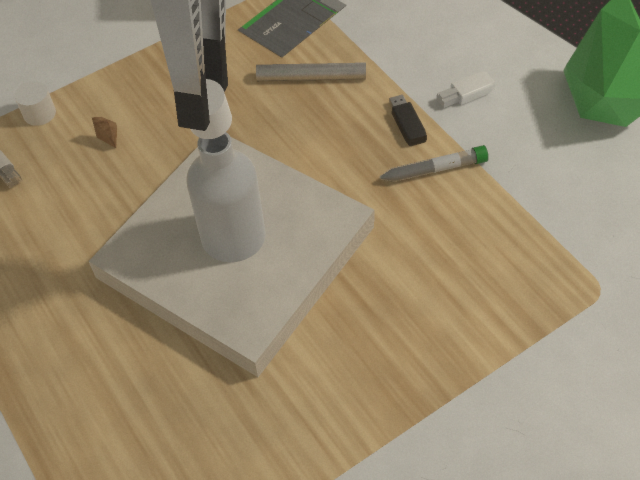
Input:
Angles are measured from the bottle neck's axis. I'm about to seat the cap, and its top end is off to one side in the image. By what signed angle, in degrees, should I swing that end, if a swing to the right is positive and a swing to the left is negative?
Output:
5°
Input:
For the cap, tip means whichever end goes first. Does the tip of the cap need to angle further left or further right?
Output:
Further left
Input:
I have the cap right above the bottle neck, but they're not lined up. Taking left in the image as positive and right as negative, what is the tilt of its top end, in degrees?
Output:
5°
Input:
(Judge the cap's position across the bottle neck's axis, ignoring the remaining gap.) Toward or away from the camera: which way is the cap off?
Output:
Away from the camera
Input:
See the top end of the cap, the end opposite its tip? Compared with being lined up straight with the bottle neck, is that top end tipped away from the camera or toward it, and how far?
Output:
Toward the camera, 9 degrees.
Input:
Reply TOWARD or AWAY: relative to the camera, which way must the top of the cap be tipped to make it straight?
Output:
AWAY
